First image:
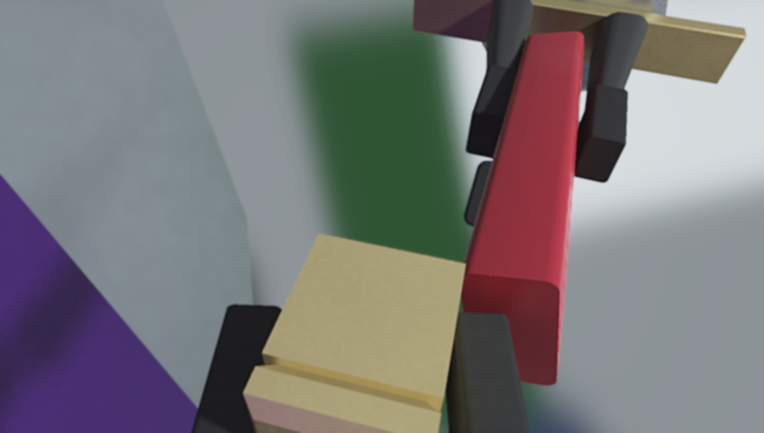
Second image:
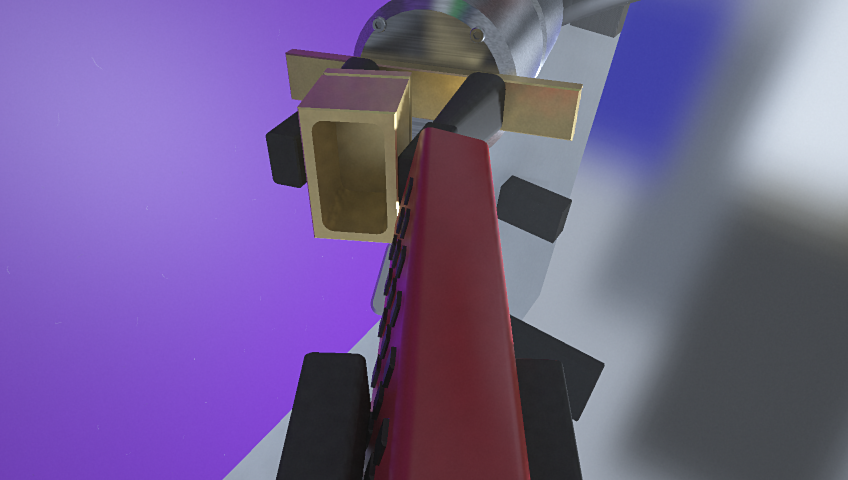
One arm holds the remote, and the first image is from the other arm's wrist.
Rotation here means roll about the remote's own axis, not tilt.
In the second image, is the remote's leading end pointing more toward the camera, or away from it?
away
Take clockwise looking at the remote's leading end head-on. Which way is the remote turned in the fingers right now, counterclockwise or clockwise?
counterclockwise
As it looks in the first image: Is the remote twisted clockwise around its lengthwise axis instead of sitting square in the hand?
no
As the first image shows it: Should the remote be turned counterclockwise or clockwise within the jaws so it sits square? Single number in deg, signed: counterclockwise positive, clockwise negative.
-14
